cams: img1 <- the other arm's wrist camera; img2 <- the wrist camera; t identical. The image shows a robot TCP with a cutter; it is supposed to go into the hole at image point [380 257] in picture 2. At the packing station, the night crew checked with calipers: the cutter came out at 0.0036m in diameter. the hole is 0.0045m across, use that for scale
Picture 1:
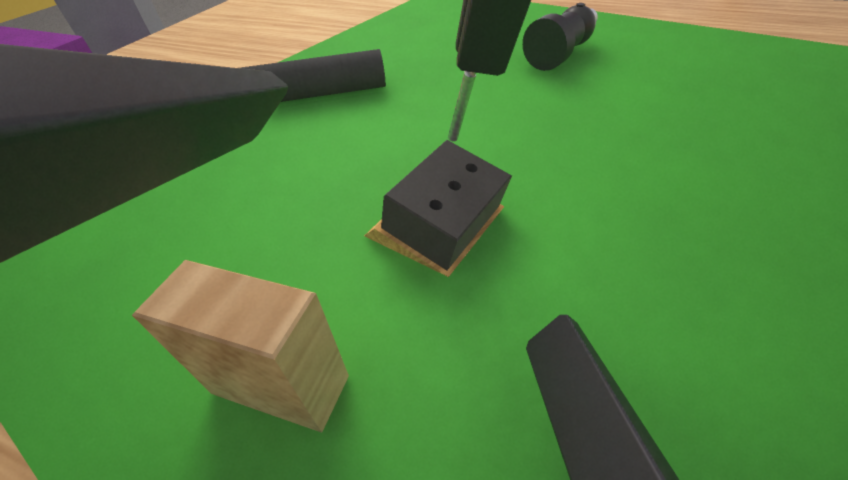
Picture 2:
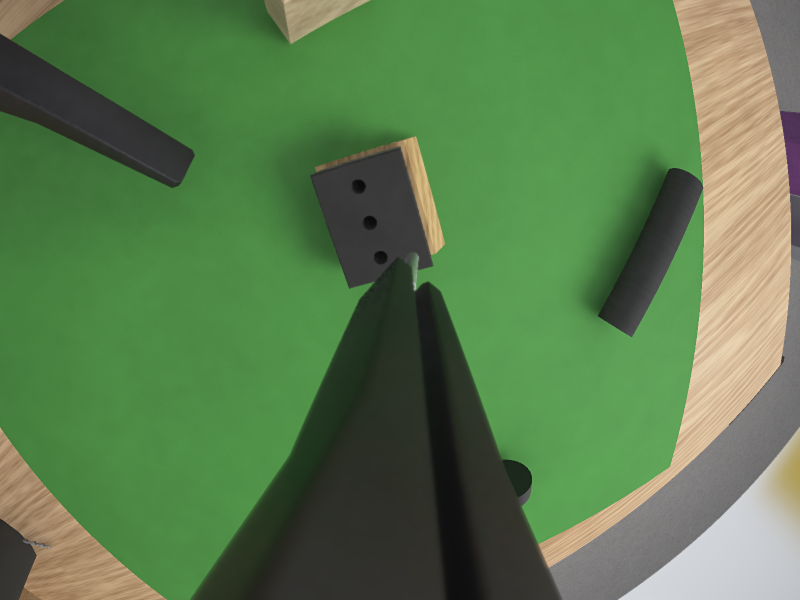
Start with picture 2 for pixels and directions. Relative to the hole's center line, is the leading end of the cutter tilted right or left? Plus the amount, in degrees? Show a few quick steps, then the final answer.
Leading end at [412, 257]
10 mm back along its center line: [411, 267]
If it were straight, that would be at [413, 268]
The difference has a component of 2.6 px left
At about 3.71 px/mm, that's 2.6 / 3.71 = 0.7 mm
Its tail end leans asin(0.7 / 10) = 4° that way, so its leading end points right
Final answer: right, 4°
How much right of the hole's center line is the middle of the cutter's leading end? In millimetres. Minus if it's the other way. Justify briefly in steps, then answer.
Leading end at [412, 257], hole at [380, 257]
Gap along the axis ≈ 7.1 mm
Pushed straight in, it lands at [411, 250]
Its miss has a component of 30.8 px right
Scale that way ≈ 3.21 px/mm
Offset = 30.8 / 3.21 = 9.6 mm
Final answer: 9.6
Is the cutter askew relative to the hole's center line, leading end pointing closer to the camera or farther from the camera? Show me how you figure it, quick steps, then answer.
Leading end at [412, 257]
10 mm back along its center line: [411, 267]
If it were straight, that would be at [413, 268]
The difference has a component of 1.8 px closer to the camera
At about 3.5 px/mm, that's 1.8 / 3.5 = 0.5 mm
Its tail end leans asin(0.5 / 10) = 3° that way, so its leading end points farther from the camera
Final answer: farther
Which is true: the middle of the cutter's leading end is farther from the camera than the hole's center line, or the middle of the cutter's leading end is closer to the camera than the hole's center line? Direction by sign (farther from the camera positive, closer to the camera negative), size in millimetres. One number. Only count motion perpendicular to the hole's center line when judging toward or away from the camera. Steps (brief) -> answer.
Picture 2: leading end at [412, 257], hole at [380, 257]
Picture 1: leading end at [452, 138], hole at [471, 167]
Let g be the gap along the axis, d the offset away from picture 2's camera, and s the offset to the right in picture 2
s ≈ 9.6 mm
In picture 2 it looks -1.4 mm out along the axis: 0.31 g + 0.94 d - 0.12 s = -1.4
In picture 1 it looks 7.7 mm out along the axis: 0.76 g + 0.53 d + 0.38 s = 7.7
Solving: g = 7.2 mm, d = -2.6 mm
Final answer: -2.6
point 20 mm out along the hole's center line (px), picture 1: [486, 121]
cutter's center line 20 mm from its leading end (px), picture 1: [465, 90]
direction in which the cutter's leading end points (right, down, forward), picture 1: [-0.14, 0.52, 0.84]
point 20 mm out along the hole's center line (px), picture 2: [377, 281]
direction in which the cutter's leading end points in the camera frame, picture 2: [0.07, -0.36, 0.93]
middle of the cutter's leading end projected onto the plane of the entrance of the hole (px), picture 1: [448, 154]
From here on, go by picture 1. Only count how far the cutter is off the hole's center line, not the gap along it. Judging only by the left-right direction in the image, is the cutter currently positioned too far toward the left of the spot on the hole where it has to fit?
Yes
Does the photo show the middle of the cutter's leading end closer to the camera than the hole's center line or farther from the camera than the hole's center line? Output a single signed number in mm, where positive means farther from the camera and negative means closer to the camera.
3.8
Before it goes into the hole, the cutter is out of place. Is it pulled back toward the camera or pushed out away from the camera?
Pushed out
